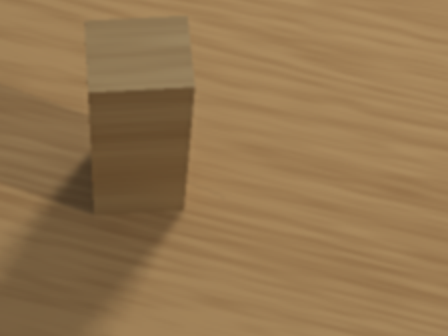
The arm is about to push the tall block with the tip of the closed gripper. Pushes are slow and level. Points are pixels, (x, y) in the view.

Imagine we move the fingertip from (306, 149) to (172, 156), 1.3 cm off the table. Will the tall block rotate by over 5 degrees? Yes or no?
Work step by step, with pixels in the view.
In the view, it goes mostly left.
The center of mass is at (137, 122). Projected to the push's height, it's at (137, 159).
The push's line passes through the center of mass.
Pushing left, through the center of mass, slides it with almost no turn.
Answer: No
